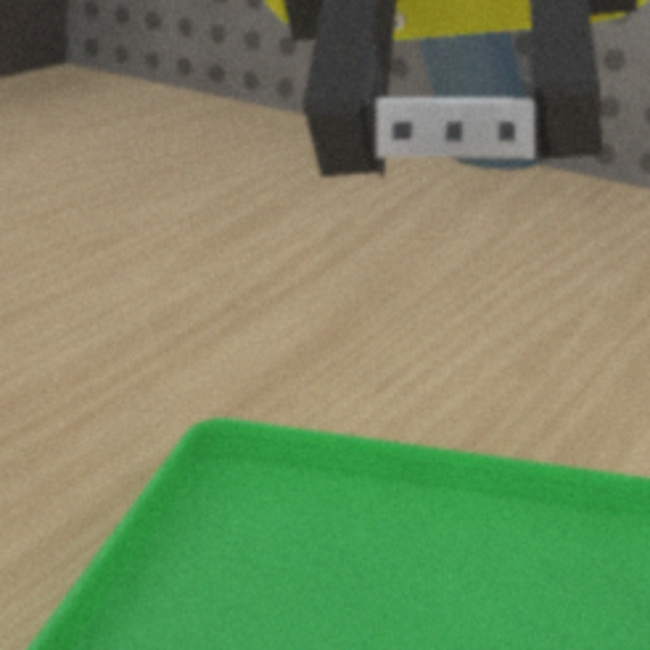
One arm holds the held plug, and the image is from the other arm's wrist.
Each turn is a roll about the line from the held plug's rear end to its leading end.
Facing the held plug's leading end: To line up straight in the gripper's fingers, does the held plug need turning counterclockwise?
yes
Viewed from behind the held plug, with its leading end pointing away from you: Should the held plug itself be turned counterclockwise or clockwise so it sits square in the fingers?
clockwise
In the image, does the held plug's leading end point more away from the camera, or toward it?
toward
